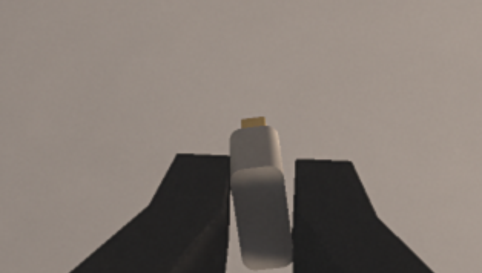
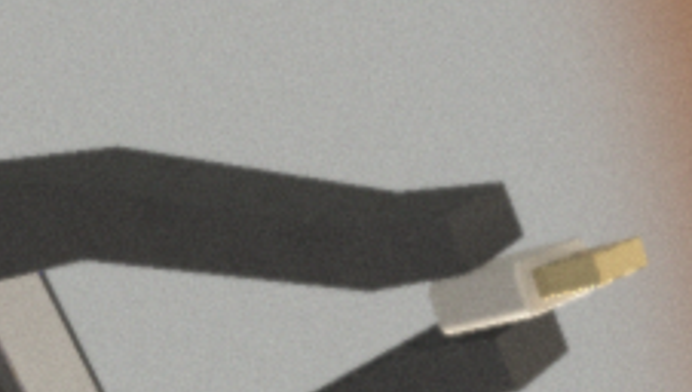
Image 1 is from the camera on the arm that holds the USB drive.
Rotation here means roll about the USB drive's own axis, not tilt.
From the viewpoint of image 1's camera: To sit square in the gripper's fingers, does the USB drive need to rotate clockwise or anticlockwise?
Clockwise
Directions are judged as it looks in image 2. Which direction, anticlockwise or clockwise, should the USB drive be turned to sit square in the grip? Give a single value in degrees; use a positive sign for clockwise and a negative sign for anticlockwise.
-9
